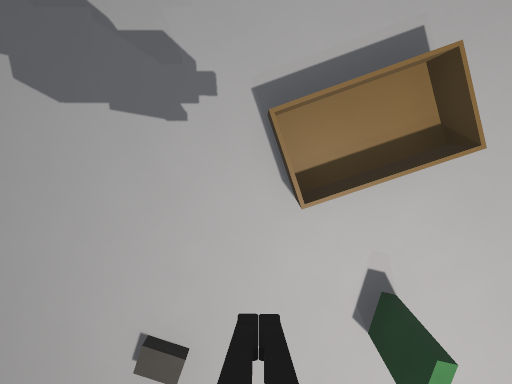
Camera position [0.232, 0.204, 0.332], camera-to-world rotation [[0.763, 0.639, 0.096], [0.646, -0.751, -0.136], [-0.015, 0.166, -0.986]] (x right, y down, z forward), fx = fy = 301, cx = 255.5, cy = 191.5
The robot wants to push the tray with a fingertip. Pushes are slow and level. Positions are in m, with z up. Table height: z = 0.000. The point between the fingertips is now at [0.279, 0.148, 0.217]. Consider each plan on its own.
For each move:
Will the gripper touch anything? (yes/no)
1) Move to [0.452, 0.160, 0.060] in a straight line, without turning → yes
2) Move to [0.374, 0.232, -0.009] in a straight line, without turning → yes
